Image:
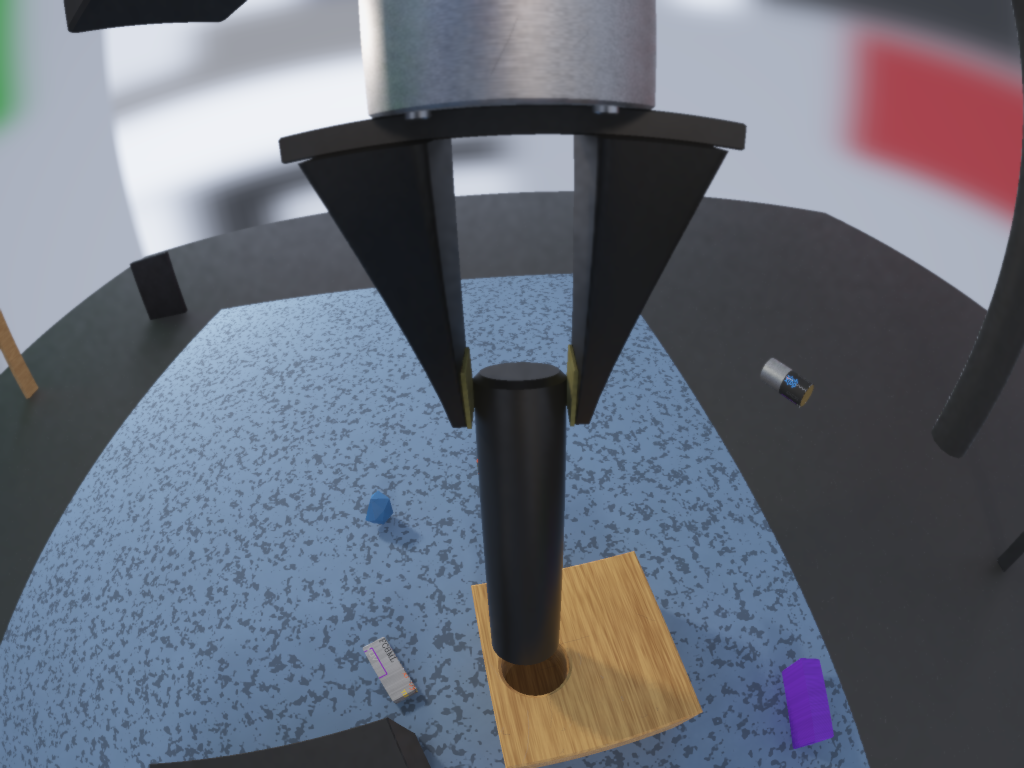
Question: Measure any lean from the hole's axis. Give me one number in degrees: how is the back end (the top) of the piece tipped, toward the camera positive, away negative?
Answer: -21°
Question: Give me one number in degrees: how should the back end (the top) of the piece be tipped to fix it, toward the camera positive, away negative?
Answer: +21°
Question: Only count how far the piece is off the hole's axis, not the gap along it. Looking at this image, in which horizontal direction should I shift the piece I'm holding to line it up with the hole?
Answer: To the right.
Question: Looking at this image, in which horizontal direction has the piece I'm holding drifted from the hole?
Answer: To the left.
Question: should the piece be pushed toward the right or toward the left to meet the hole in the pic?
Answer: toward the right
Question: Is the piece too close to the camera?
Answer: No.
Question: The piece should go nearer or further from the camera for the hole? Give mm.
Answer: Nearer, 6 mm.
